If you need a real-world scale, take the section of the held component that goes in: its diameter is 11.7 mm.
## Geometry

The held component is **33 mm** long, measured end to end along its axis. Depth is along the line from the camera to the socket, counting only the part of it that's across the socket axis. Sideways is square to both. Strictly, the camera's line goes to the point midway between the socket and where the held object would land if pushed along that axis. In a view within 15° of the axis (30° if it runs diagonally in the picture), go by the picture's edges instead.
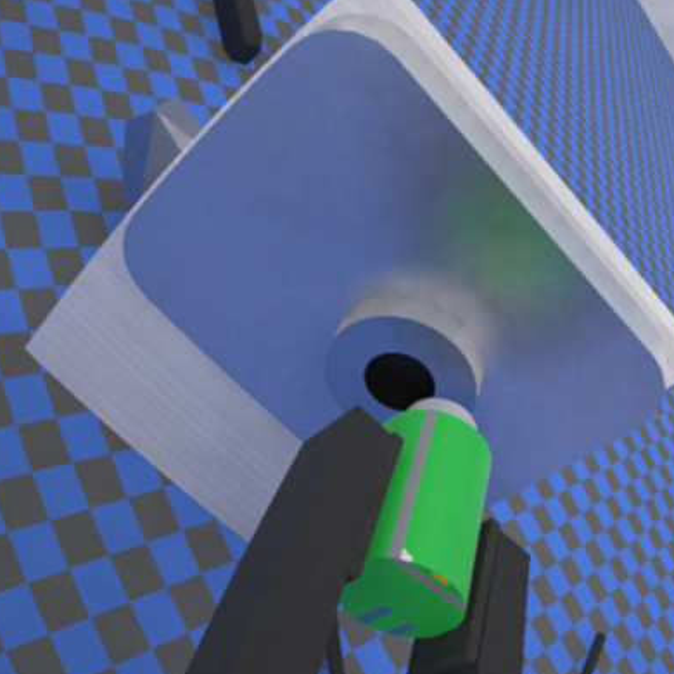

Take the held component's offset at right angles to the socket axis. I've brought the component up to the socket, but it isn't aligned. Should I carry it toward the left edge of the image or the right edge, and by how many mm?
The left edge, 8.5 mm
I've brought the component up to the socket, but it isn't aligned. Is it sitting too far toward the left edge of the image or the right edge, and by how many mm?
The right edge, 8.5 mm
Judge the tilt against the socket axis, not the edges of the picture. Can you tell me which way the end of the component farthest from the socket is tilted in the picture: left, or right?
Right
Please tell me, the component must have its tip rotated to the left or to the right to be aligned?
To the right.
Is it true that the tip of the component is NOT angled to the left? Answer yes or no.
no
